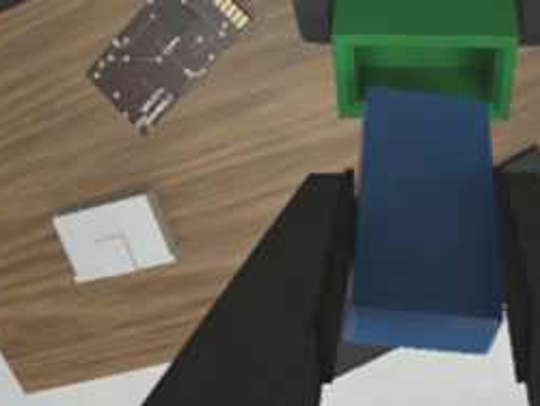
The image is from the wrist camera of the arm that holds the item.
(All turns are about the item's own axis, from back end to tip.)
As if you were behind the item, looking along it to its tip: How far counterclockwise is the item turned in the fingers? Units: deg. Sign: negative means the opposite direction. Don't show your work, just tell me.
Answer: -10

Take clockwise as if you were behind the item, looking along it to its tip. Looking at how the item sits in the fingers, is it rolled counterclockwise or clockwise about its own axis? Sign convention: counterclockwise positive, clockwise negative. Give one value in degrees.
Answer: -10

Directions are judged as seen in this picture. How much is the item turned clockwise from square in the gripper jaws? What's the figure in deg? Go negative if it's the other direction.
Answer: 10
